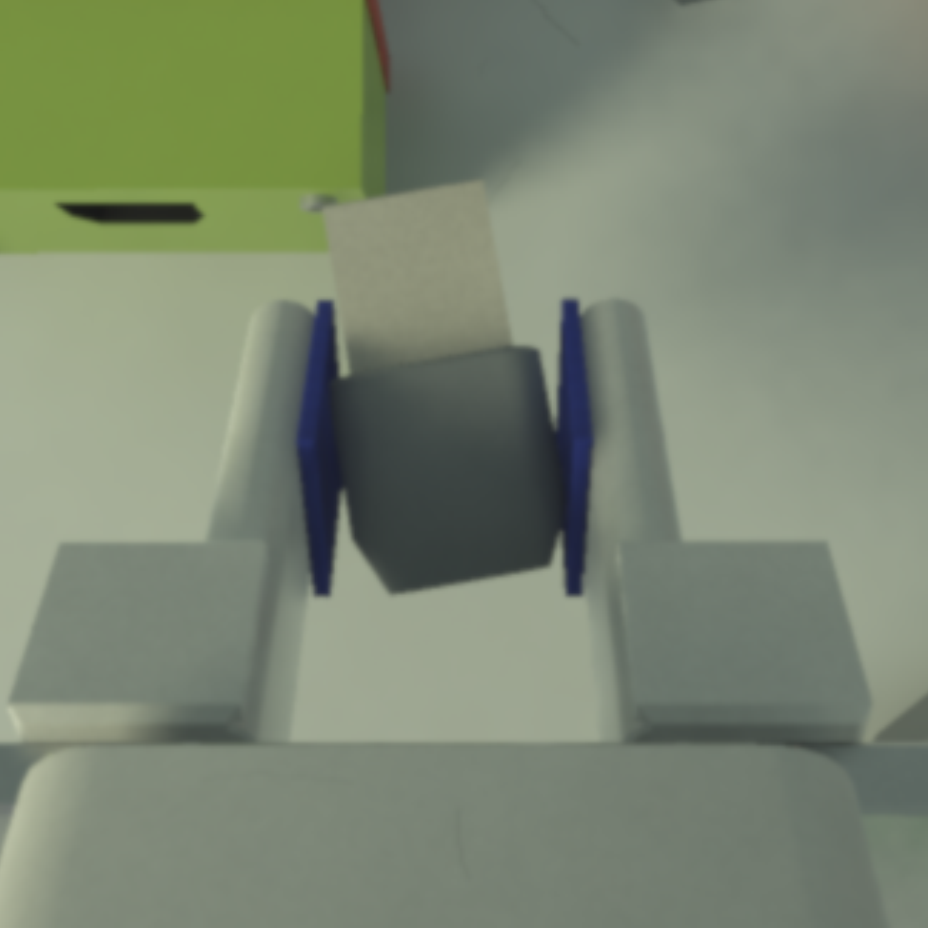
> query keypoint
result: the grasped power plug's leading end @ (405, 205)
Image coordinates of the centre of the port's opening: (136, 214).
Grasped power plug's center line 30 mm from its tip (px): (454, 483)
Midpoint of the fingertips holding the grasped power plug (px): (449, 376)
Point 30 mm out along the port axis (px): (128, 456)
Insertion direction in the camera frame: [0.00, -0.99, 0.13]
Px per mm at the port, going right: 8.2
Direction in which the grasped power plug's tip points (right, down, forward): [-0.17, -0.98, 0.14]
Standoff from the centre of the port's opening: 4 mm
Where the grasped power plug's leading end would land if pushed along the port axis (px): (405, 169)
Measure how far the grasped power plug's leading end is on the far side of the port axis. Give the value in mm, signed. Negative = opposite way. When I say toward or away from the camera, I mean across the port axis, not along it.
-28
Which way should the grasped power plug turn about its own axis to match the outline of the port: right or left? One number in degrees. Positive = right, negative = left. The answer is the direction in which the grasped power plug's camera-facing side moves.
0
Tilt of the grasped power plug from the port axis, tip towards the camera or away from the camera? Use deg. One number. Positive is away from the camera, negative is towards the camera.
2
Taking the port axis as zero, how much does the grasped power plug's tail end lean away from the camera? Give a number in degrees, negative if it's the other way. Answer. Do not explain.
-2
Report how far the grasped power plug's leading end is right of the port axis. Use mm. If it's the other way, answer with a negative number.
31
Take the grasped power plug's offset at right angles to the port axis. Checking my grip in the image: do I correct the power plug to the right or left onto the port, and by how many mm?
Left, 31 mm
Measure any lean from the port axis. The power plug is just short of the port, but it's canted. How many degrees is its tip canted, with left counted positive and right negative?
+10°
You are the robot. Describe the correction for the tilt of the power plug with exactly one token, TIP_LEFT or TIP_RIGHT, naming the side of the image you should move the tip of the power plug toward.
TIP_RIGHT
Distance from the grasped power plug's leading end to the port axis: 42 mm
